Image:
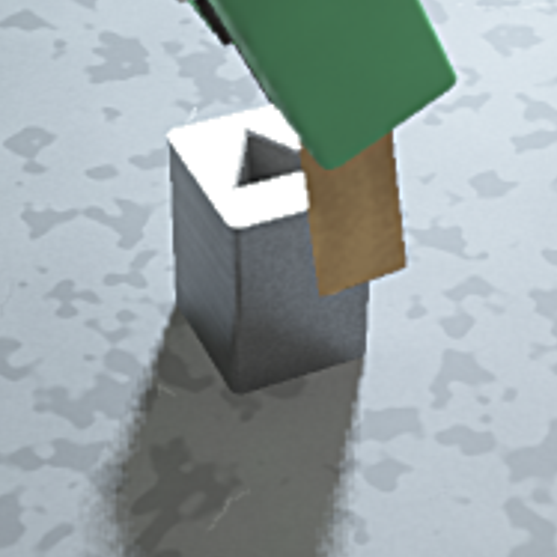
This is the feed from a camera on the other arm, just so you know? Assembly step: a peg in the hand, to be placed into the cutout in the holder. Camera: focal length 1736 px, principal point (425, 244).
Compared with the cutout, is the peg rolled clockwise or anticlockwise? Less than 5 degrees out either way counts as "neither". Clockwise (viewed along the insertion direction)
neither

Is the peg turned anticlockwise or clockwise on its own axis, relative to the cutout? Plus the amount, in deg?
anticlockwise, 1 degree

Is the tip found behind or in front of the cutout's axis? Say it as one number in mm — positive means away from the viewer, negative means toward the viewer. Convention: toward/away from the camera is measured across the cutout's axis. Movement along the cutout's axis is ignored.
-22.0

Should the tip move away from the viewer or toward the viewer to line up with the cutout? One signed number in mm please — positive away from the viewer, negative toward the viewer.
22.0

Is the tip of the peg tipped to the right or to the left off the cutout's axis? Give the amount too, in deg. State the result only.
right, 8 degrees

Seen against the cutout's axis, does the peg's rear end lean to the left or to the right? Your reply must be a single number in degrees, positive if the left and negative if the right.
8

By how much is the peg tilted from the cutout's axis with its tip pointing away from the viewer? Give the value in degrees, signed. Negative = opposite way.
-10

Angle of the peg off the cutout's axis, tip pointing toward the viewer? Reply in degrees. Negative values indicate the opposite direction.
10

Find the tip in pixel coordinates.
(351, 274)

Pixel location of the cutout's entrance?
(270, 160)

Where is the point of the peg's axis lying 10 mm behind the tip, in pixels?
(341, 192)

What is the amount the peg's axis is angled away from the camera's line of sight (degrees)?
60 degrees

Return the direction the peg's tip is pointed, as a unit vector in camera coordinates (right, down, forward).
[0.09, 0.87, 0.49]

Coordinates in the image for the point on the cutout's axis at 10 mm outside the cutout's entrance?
(270, 88)

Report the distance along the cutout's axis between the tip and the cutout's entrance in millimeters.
1.2 mm

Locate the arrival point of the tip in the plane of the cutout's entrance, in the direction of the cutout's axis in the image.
(351, 283)
